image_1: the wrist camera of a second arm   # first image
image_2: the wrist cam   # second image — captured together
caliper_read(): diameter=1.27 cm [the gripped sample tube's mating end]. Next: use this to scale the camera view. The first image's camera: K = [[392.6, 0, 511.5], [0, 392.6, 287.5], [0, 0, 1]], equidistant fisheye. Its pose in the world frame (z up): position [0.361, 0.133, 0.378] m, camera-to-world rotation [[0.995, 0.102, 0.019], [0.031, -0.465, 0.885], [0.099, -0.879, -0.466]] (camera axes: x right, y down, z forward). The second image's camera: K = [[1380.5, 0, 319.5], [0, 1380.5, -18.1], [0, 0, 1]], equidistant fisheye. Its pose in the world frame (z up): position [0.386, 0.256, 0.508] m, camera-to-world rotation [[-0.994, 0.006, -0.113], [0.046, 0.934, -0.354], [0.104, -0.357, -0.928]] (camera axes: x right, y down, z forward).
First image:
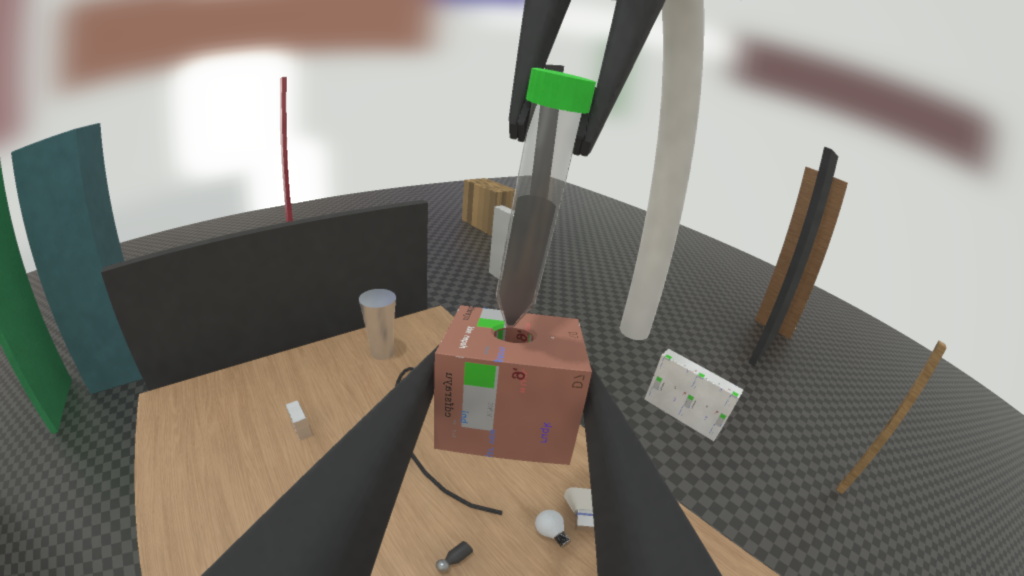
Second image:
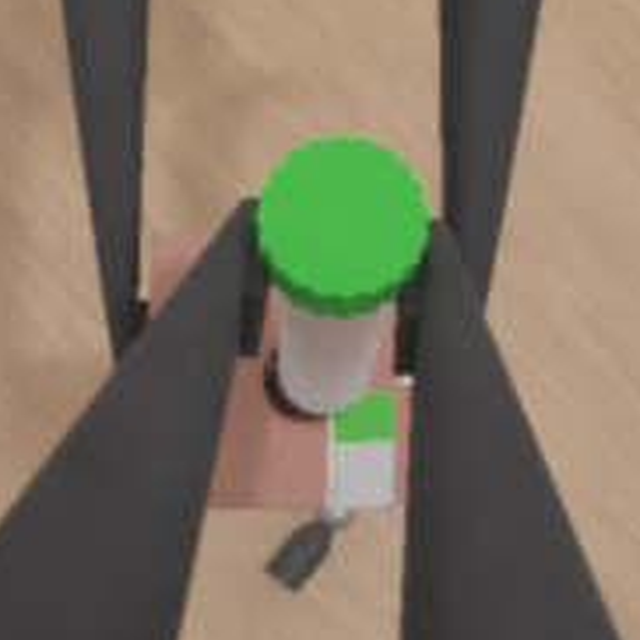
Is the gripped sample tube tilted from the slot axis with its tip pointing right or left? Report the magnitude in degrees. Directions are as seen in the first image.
Left, 5 degrees
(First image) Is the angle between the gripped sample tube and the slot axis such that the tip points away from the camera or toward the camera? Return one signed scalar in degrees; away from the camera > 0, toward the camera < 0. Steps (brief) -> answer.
If it were straight, the gripped sample tube would be seen about 67° from end-on
It's seen about 50° from end-on
Its tail end leans 67 - 50 = 17° toward the camera, so its tip points away from the camera
So: 17
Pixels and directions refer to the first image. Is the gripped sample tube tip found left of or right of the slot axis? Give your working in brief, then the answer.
Tip at x=509, y=324, slot at x=514, y=332
Gap along the axis ≈ 2.4 mm
Pushed straight in, it lands at x=509, y=331
Its miss has a component of 5.2 px left
Scale that way ≈ 3.02 px/mm
Offset = 5.2 / 3.02 = 1.7 mm
So: Left
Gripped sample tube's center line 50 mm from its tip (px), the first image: x=541, y=181
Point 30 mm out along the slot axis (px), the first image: x=524, y=243
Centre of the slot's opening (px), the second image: x=308, y=379
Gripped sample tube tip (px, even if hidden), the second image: x=322, y=385
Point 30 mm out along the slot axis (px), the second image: x=333, y=403
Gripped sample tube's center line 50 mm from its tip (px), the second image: x=333, y=296
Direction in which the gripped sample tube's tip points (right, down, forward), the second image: [-0.02, 0.47, 0.88]
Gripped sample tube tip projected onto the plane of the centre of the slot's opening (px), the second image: x=320, y=383
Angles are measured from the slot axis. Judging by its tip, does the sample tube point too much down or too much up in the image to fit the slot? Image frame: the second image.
down
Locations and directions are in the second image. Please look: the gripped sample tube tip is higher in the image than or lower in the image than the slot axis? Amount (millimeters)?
Lower, 0.6 mm
